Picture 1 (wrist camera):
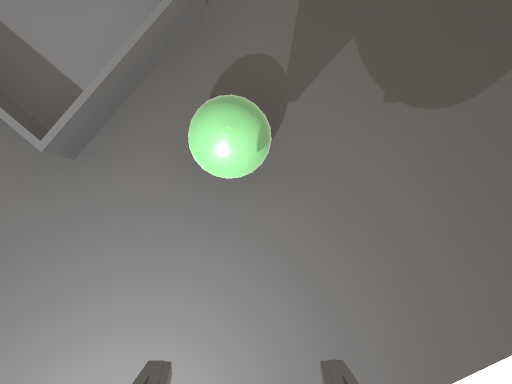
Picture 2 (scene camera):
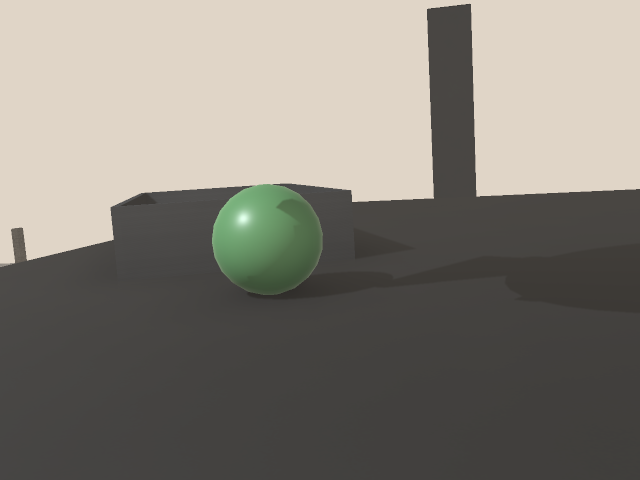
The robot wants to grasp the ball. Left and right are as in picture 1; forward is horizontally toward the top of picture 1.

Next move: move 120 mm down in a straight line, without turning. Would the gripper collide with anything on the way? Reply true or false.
true
